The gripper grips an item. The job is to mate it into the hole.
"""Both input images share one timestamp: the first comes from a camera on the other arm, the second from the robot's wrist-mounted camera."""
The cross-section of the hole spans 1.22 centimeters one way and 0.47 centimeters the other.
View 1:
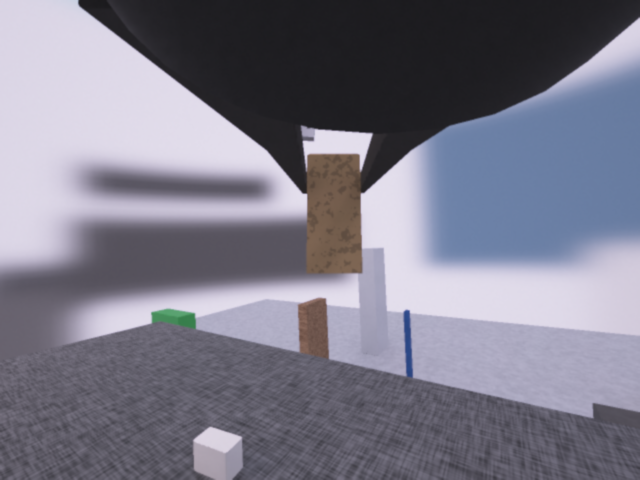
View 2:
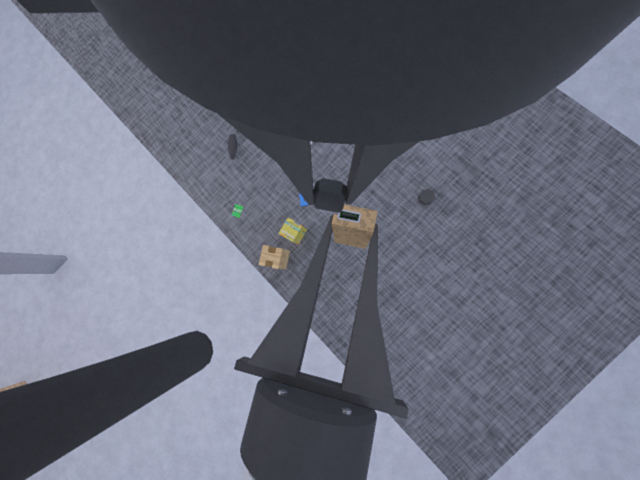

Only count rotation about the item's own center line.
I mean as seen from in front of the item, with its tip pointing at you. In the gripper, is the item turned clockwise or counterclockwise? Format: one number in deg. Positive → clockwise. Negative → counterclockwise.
-12
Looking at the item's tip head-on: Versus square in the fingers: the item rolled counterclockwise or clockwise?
Counterclockwise
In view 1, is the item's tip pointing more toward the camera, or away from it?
Toward
